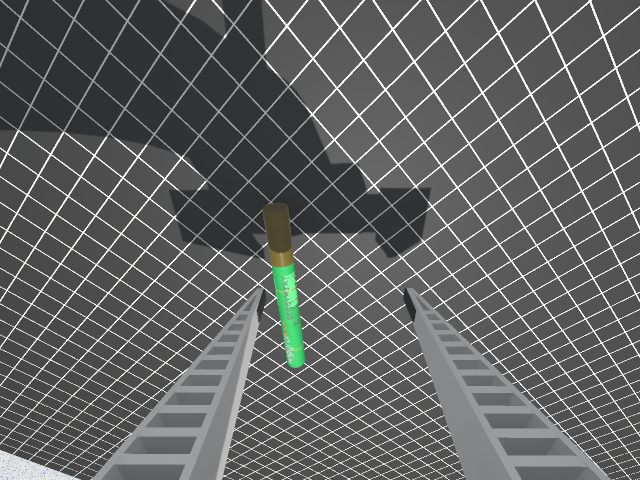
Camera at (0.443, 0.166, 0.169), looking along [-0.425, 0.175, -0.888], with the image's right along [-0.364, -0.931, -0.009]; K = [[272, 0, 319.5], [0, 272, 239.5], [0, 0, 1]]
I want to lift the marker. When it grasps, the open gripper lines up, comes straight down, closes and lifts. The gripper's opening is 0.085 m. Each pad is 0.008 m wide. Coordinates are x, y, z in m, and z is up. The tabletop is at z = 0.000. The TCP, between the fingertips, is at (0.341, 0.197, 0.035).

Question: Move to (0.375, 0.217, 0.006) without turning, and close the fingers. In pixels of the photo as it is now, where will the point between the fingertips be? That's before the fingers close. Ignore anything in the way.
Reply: (287, 235)

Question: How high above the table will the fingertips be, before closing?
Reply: 0.006 m

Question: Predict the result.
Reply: It's held firmly, and lifts cleanly.

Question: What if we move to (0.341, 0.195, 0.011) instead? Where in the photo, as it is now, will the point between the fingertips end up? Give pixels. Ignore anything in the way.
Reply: (335, 270)

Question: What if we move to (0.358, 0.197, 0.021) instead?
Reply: (324, 259)
